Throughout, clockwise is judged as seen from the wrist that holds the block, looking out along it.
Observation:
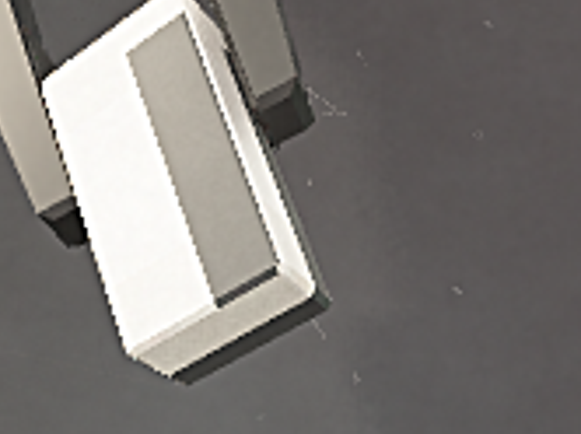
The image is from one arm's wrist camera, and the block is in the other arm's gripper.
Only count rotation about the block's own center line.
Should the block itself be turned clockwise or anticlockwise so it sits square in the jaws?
anticlockwise
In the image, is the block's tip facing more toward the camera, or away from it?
toward
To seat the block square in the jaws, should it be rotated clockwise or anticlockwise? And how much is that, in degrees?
10 degrees anticlockwise
